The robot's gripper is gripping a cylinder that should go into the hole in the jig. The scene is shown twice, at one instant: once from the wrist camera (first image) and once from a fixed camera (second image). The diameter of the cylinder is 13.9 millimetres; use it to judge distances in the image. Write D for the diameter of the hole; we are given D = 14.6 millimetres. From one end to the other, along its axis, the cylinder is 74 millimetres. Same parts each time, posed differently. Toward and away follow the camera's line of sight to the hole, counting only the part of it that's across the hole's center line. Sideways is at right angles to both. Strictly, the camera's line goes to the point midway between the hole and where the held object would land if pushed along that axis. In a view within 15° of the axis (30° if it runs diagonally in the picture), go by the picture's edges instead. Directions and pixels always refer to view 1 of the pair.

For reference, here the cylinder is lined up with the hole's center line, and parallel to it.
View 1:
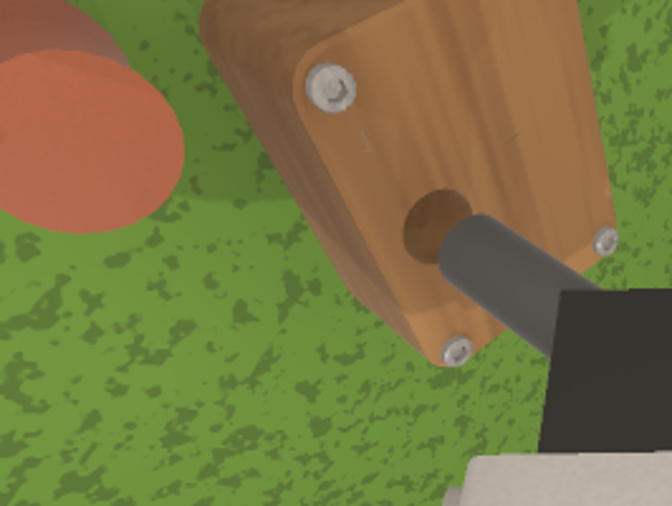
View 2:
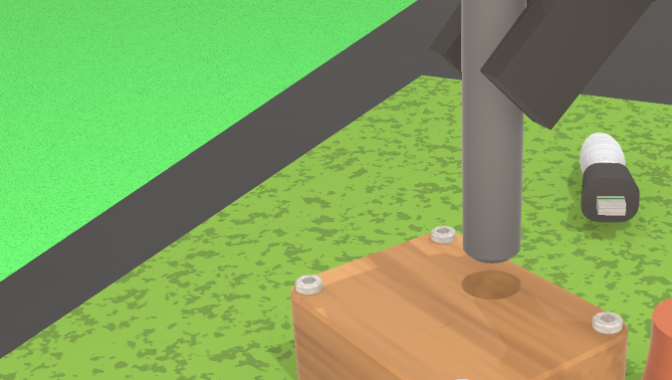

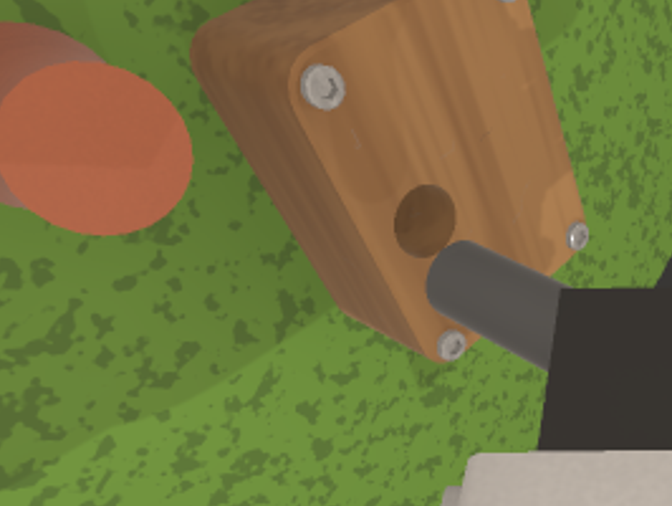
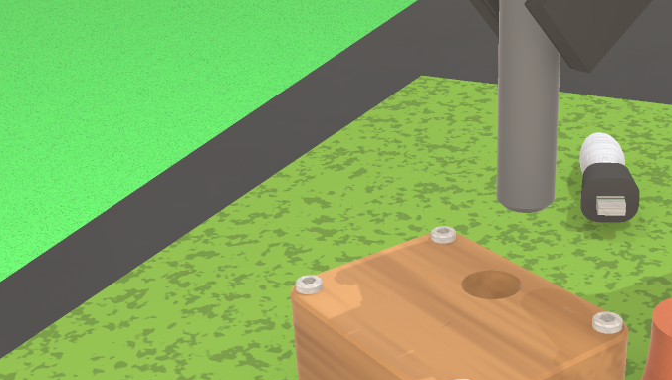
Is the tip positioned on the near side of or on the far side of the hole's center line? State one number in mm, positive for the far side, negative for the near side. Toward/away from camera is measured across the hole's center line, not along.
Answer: -7

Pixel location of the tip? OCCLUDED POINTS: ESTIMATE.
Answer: (452, 275)

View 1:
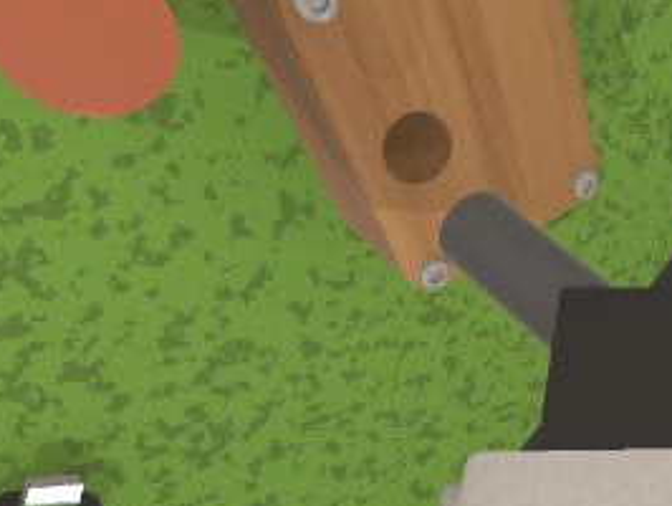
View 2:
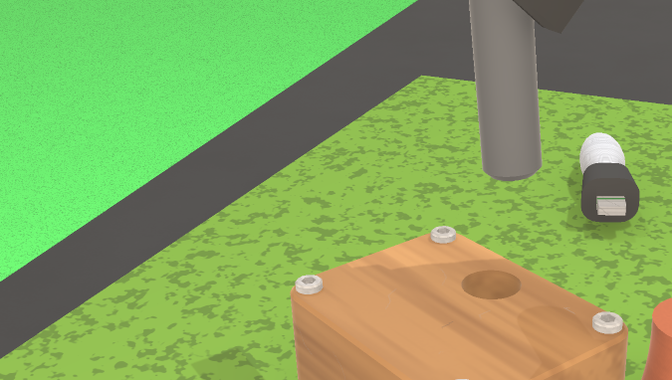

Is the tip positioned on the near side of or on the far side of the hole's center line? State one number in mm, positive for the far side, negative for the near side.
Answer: -3

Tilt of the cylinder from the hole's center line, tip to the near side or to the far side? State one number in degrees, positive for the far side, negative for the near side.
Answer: -5

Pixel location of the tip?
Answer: (469, 223)

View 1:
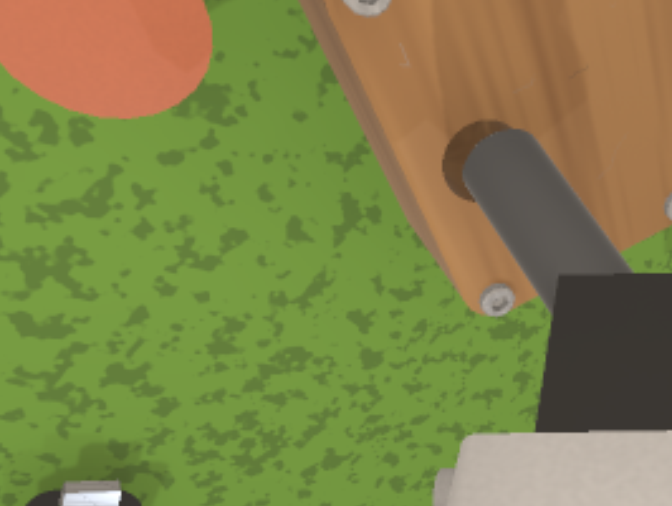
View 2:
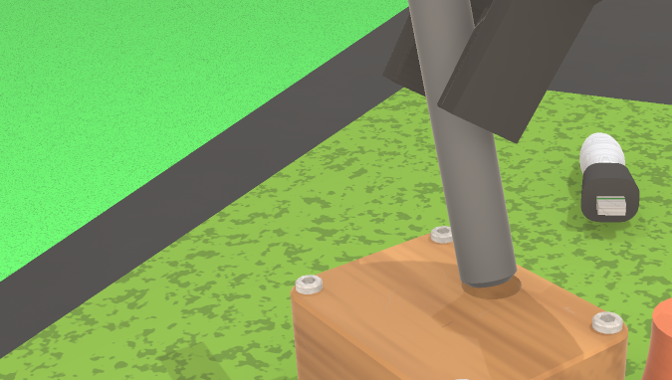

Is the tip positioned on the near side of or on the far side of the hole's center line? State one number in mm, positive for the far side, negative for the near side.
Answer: -1

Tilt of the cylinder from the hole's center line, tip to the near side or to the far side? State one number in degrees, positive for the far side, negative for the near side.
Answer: -15

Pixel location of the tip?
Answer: (497, 156)

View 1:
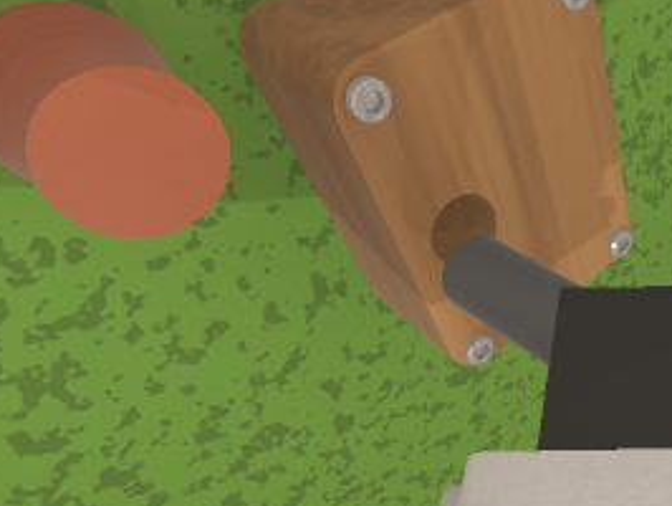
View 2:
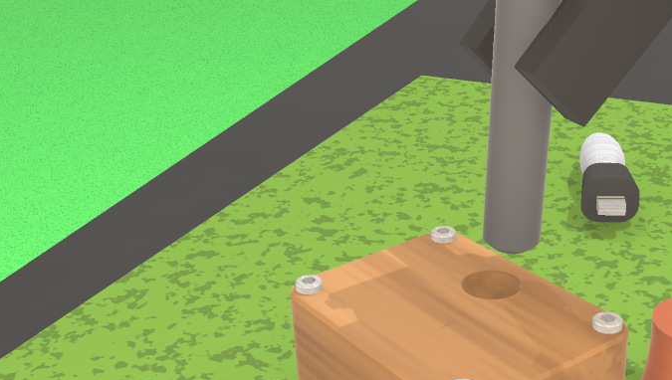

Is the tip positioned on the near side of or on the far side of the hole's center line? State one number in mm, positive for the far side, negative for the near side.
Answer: -3

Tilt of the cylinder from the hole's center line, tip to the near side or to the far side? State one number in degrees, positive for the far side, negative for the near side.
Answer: 4

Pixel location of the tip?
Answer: (470, 268)

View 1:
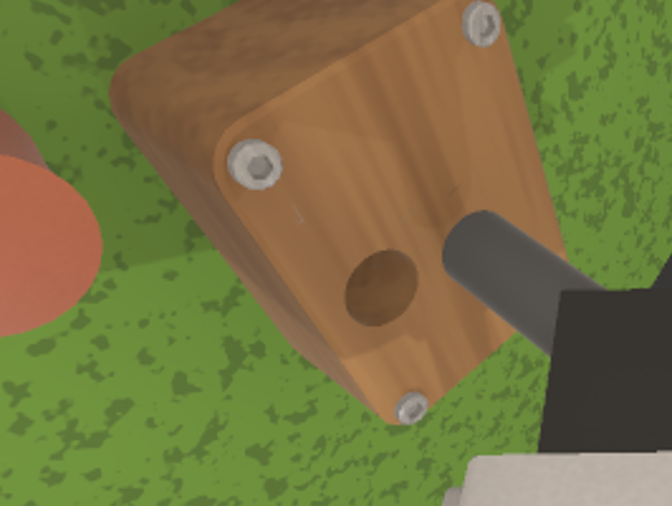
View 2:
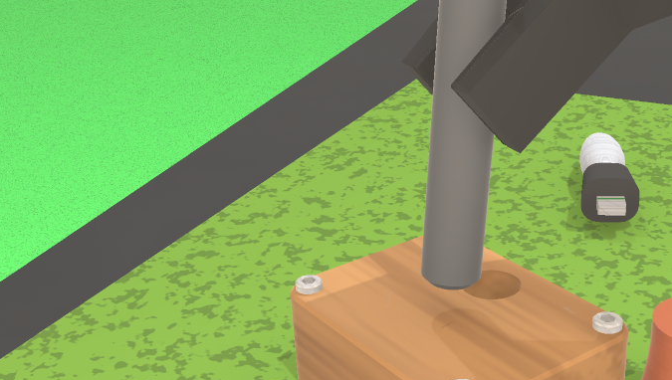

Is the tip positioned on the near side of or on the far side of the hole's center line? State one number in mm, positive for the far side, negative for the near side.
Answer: 4

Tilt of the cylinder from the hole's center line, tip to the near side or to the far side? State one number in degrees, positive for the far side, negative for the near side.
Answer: 3

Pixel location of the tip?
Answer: (471, 243)
